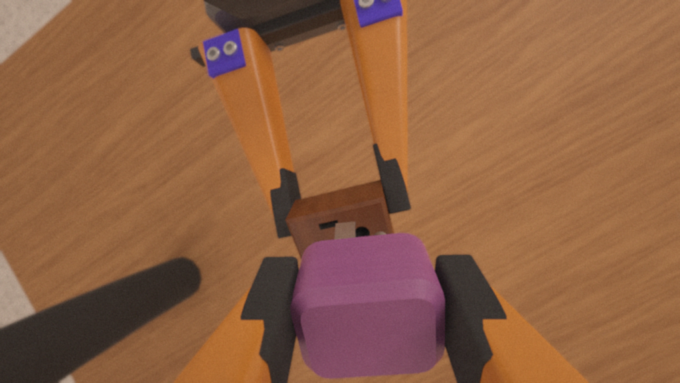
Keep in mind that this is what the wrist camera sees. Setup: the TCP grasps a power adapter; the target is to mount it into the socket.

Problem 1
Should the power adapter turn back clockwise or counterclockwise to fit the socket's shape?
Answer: counterclockwise
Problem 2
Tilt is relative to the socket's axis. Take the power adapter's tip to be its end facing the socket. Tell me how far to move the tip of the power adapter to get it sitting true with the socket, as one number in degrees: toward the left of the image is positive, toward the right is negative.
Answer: -2°
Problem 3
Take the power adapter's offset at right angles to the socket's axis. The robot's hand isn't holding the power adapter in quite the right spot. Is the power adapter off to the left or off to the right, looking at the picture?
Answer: It's off to the right.
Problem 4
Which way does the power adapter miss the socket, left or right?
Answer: right
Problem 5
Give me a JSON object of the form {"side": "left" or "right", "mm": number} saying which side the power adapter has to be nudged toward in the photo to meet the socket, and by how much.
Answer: {"side": "left", "mm": 5.8}
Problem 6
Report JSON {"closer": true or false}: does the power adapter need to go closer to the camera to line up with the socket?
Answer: {"closer": false}
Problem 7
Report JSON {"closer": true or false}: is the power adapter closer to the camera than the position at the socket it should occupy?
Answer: {"closer": true}
